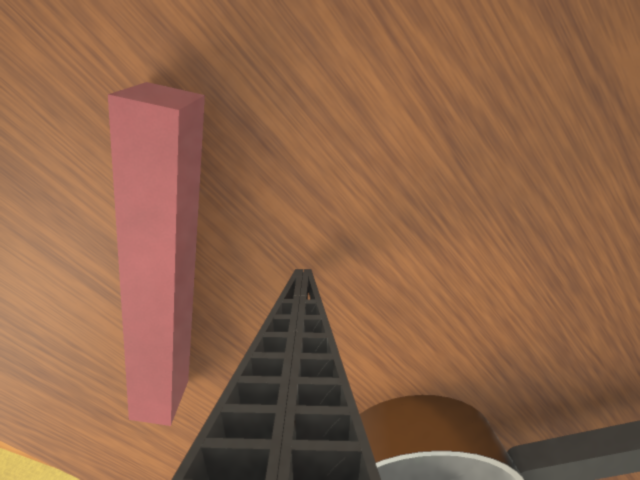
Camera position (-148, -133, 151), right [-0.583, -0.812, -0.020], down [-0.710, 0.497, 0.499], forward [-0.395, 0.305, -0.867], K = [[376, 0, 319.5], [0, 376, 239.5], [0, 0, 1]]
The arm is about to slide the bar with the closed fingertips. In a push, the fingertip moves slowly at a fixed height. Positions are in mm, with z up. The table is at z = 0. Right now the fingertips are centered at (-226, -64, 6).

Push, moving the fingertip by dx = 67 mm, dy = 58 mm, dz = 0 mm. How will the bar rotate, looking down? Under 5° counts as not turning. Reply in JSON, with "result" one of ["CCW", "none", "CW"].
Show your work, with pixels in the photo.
The push goes from (303, 275) to (109, 234).
In the photo, it goes mostly left.
The center of mass is at (160, 283). Projected to the push's height, it's at (167, 273).
The push's line passes above the center of mass.
Pushing left, above the center of mass, turns it counterclockwise.
Answer: {"result": "CCW"}
